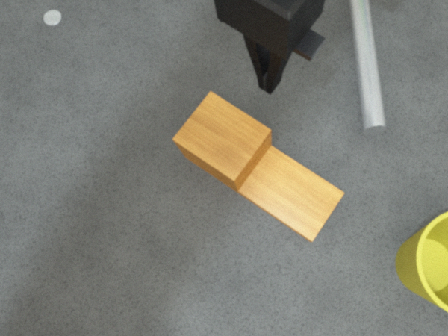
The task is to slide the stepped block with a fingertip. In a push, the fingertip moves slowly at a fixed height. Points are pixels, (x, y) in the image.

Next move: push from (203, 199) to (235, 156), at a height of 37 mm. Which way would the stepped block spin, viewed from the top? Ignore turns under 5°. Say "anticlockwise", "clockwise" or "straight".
straight
